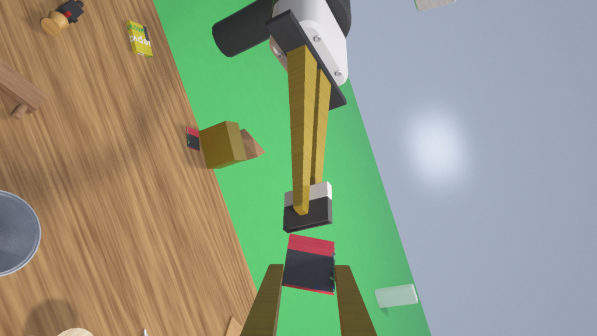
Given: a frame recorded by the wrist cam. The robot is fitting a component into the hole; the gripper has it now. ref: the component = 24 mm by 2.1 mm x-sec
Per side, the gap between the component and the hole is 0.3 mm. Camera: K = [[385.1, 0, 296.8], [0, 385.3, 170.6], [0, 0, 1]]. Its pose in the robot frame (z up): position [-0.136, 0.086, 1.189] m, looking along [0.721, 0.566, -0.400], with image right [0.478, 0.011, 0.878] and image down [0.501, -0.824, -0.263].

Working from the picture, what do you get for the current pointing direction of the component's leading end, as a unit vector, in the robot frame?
[0.36, 0.93, -0.10]
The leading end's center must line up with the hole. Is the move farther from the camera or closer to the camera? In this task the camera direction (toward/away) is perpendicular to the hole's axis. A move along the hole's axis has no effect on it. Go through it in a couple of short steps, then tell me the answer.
Leading end at [312, 238], hole at [307, 226]
Gap along the axis ≈ 7.7 mm
Pushed straight in, it lands at [312, 225]
Its miss has a component of 1.5 px closer to the camera
Scale that way ≈ 0.84 px/mm
Offset = 1.5 / 0.84 = 1.8 mm
So: Farther
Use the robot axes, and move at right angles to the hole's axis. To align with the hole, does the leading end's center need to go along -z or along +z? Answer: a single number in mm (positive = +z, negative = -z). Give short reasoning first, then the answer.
Move right ≈ -2.7 mm, along [0.46, -0.01, 0.89]
Move farther from the camera ≈ 1.8 mm, along [0.89, 0.01, -0.46]
z: -2.7 × 0.89 + 1.8 × -0.46 = -3.2 mm
So: -3.2
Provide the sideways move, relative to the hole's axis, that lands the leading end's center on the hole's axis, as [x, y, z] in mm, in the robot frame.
[0.4, 0.0, -3.2]
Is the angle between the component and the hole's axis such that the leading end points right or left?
Right
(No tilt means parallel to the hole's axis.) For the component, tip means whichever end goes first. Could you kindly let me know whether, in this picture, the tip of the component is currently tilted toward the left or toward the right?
The tip is tilted toward the right.
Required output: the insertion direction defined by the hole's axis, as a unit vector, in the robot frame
[0.00, 1.00, 0.01]
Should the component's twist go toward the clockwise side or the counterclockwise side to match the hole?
counterclockwise
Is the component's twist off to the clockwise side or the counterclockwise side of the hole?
clockwise
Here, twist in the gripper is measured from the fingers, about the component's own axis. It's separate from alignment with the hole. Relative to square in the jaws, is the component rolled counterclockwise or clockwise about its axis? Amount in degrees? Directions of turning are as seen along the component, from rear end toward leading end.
Clockwise, 10 degrees
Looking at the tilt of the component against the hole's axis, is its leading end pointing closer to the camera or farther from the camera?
Farther
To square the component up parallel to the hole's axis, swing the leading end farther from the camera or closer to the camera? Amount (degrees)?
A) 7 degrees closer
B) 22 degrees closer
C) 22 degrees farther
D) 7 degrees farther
B
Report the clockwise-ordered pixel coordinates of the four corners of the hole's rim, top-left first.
[285, 230], [327, 220], [329, 223], [288, 232]
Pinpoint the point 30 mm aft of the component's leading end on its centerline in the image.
[308, 285]
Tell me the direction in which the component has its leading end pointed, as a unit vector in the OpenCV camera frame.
[0.09, -0.56, 0.82]
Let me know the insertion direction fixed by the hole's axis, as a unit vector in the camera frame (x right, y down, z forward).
[0.02, -0.83, 0.56]
